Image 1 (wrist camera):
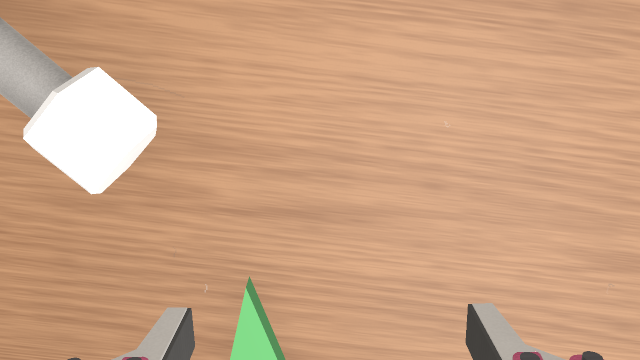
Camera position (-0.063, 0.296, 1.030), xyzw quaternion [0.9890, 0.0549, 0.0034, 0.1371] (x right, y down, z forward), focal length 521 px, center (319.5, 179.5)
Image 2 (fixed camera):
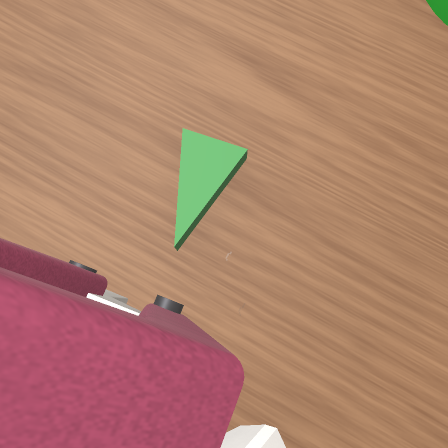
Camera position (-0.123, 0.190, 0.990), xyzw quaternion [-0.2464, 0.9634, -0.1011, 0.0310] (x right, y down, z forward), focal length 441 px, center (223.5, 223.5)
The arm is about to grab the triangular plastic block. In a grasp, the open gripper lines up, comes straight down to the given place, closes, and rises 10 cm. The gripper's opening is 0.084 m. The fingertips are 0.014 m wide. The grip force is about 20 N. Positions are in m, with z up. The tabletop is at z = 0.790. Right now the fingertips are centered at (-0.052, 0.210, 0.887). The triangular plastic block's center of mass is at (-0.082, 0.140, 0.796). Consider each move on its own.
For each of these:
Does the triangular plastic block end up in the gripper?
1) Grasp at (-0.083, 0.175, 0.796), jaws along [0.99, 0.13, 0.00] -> Yes.
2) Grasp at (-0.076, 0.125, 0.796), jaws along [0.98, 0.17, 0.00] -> Yes.
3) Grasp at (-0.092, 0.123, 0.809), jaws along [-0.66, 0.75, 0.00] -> No.
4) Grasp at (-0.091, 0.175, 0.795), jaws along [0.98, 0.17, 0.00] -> Yes.
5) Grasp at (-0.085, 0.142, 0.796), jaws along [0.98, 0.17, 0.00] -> Yes.
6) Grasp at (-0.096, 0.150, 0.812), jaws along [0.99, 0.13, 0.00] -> No.
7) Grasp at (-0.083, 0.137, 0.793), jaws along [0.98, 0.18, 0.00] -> Yes.
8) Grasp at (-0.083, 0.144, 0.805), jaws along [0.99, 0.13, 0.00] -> No.
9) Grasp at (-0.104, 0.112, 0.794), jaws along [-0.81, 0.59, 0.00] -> No.
